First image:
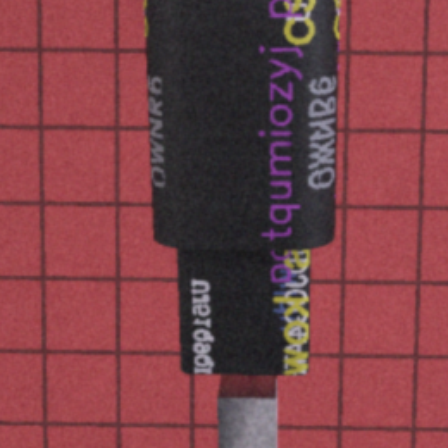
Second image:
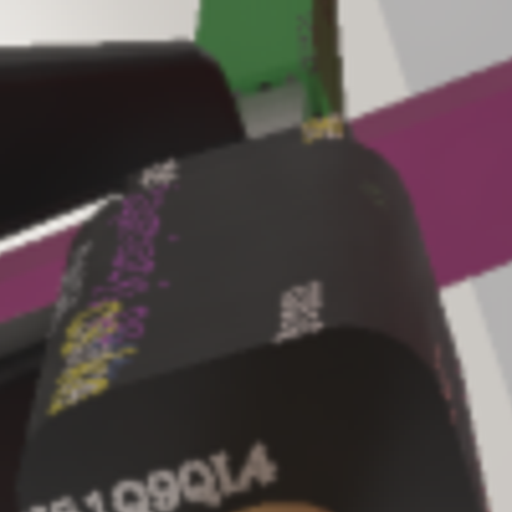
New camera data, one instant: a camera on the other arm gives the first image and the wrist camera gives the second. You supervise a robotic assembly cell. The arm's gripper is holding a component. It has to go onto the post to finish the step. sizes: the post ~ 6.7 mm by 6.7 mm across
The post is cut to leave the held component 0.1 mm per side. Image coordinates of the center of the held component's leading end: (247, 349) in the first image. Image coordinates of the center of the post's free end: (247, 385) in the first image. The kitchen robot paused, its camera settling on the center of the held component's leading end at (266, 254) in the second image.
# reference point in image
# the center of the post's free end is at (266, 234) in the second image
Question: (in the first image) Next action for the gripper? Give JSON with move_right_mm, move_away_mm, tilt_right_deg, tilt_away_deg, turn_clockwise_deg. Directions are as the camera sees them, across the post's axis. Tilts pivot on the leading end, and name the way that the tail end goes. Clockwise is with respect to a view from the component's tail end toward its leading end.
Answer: {"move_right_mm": 0.0, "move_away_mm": 0.0, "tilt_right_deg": 0, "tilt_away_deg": 0, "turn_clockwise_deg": 0}
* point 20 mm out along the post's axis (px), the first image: (246, 222)
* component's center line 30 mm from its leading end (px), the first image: (244, 90)
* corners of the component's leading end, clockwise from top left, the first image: (192, 325), (308, 326), (309, 377), (179, 375)
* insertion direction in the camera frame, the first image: [0.01, 0.94, 0.34]
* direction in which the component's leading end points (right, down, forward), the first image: [0.01, 0.94, 0.33]
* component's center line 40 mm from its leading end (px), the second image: (266, 486)
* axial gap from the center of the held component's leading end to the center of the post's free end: 5 mm
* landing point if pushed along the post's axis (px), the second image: (266, 233)
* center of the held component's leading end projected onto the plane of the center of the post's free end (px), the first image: (247, 385)
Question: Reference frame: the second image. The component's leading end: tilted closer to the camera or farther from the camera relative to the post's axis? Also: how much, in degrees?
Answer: 0 degrees
